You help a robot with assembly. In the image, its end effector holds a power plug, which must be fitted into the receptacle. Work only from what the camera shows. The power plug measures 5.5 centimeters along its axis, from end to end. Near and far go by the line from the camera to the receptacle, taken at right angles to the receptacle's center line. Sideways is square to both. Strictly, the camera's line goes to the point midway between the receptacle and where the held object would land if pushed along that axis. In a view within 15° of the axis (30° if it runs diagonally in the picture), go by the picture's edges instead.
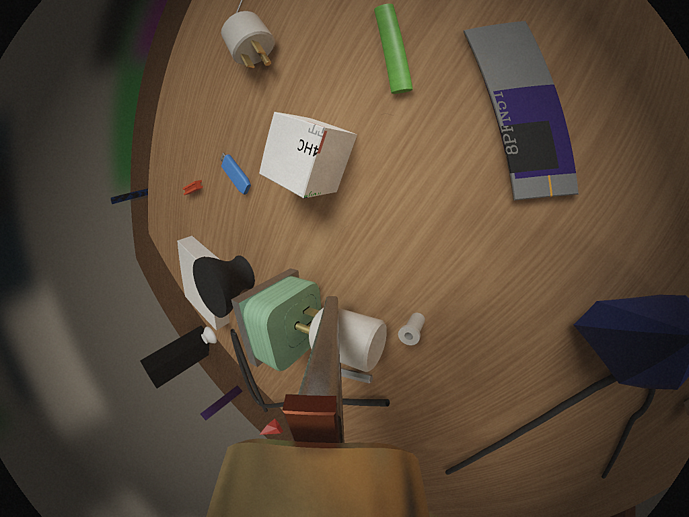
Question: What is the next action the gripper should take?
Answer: It's lined up and straight, so guide it straight in.
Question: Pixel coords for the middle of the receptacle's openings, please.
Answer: (302, 321)
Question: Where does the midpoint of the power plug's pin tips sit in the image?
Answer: (302, 321)
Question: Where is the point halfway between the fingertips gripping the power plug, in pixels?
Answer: (333, 327)
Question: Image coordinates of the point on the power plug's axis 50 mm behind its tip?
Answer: (369, 344)
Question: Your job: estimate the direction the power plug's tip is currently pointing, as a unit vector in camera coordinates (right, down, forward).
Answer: [-0.86, -0.16, 0.48]
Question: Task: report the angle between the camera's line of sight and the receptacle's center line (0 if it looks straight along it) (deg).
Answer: 56°
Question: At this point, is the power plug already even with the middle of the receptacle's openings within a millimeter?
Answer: yes
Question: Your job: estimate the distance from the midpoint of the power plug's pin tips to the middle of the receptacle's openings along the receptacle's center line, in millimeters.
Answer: 0.2 mm
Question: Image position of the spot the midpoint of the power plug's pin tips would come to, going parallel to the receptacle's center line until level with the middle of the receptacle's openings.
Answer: (302, 321)
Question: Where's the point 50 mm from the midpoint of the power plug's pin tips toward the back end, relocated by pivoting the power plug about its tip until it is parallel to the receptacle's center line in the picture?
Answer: (369, 344)
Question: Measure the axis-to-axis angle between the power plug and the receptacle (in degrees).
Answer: 0°
